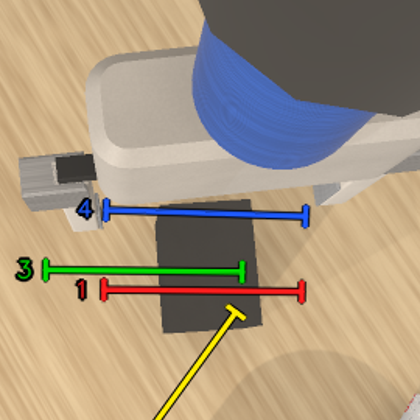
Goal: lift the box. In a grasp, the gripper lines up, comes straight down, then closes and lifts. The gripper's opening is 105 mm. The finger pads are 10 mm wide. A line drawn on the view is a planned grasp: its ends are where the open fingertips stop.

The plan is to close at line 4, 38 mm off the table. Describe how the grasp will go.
It's held firmly, and lifts cleanly.
